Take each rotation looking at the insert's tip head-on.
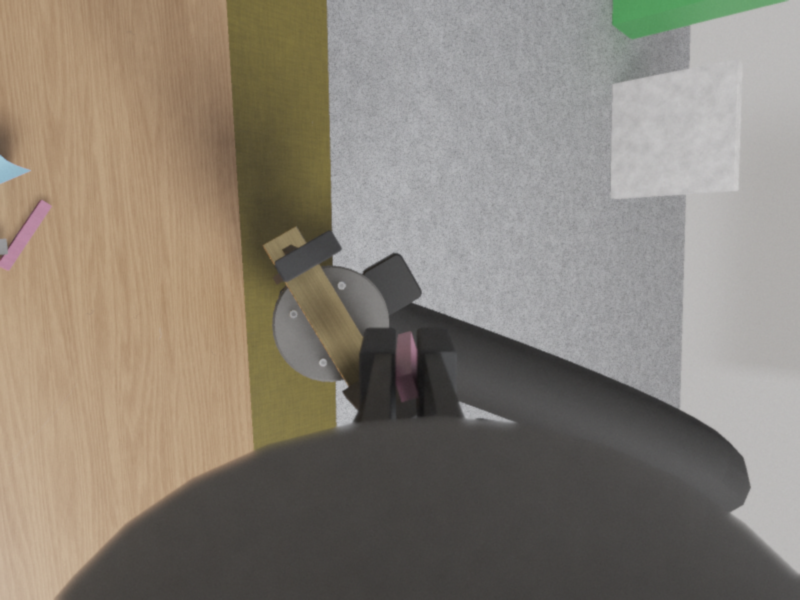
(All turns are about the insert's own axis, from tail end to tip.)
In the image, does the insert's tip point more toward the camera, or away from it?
Away
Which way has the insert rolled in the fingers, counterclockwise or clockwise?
Clockwise
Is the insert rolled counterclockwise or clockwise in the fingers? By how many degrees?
Clockwise, 16 deg
